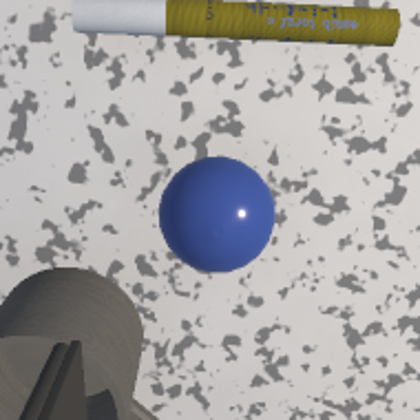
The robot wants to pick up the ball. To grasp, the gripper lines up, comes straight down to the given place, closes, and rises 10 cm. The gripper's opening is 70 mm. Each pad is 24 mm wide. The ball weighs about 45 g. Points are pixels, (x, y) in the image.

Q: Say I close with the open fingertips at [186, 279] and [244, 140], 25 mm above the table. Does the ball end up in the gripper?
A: Yes
